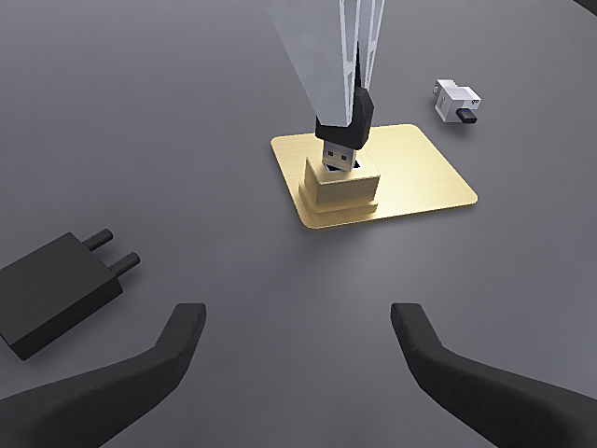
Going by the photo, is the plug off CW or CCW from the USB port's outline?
It's off 43° CW.
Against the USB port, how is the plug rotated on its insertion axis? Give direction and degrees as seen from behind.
Clockwise 43°
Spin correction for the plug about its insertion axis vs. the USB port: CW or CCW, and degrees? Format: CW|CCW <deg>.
CCW 43
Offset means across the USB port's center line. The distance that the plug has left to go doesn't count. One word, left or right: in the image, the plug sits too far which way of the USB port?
left
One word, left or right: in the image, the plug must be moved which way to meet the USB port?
right
